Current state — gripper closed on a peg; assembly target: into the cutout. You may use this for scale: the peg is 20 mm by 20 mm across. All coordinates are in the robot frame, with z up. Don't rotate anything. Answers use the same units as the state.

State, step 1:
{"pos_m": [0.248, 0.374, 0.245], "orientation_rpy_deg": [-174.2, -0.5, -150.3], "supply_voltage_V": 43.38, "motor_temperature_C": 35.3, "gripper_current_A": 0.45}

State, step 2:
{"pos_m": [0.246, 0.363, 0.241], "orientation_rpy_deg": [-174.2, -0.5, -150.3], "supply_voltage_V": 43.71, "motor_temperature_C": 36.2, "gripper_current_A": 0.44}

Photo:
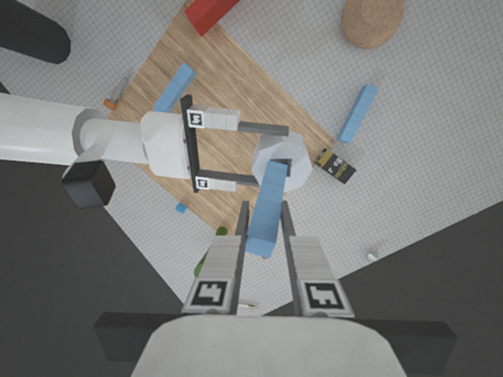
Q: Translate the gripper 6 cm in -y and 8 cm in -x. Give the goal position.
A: [0.166, 0.303, 0.241]
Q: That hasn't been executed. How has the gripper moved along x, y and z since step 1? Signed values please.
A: [-0.002, -0.011, -0.004]
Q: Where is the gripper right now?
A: [0.246, 0.363, 0.241]
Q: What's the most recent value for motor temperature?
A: 36.2 C
